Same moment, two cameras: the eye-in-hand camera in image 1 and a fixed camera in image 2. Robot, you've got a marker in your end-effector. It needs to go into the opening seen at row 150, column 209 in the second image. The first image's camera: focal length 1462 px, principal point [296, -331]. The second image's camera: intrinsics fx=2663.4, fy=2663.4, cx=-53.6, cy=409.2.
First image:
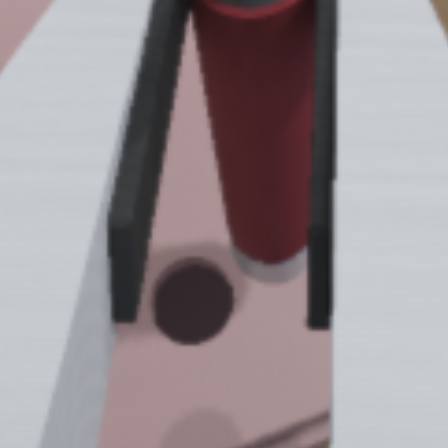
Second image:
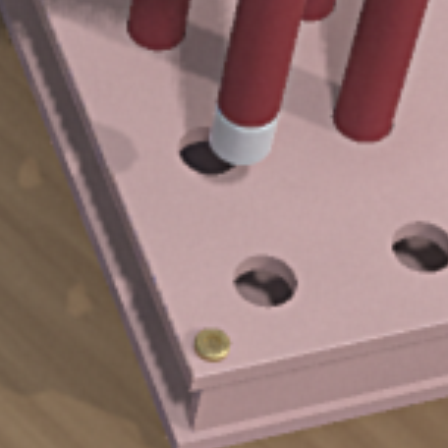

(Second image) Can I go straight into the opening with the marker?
Not yet. Move the marker 5.5 mm left and 11.4 mm away from the camera. Then guide it straight in.
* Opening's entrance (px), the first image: [192, 300]
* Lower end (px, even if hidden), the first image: [273, 241]
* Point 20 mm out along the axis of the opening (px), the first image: [182, 265]
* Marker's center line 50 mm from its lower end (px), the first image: [263, 119]
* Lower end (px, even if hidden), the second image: [239, 143]
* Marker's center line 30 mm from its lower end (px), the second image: [263, 39]
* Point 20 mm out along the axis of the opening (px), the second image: [222, 84]
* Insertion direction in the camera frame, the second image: [-0.05, 0.54, 0.84]
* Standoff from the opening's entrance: 17.7 mm
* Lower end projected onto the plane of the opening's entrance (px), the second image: [227, 201]
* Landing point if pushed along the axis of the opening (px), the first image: [275, 273]
